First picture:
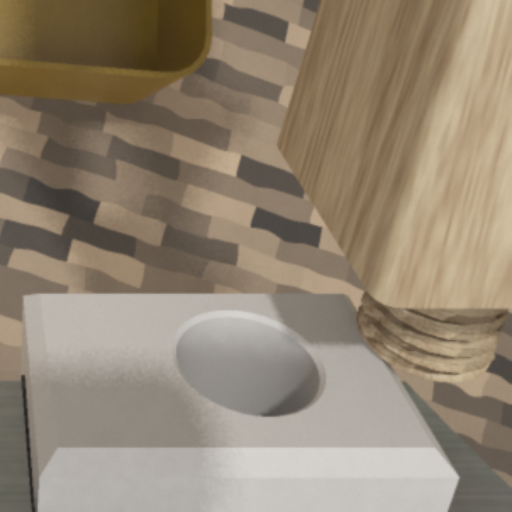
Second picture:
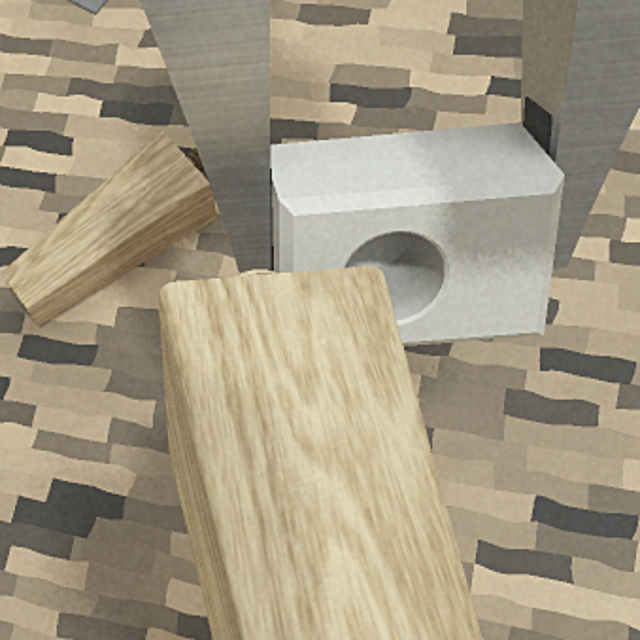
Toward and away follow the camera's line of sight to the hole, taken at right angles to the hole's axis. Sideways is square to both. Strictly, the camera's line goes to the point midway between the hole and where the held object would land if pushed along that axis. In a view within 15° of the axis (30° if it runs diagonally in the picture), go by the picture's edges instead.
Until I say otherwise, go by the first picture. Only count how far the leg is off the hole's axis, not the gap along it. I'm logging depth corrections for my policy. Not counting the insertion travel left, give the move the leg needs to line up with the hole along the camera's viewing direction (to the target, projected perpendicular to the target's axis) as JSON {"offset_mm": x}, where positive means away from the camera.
{"offset_mm": -14.0}
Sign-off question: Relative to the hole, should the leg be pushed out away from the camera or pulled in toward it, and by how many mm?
In toward the camera, 14.0 mm
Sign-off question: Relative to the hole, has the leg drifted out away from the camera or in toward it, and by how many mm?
Out away from the camera, 14.0 mm
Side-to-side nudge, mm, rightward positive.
-18.6 mm
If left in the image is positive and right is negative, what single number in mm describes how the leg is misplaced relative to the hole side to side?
-18.6 mm
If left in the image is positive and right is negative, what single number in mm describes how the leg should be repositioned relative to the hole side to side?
+18.6 mm
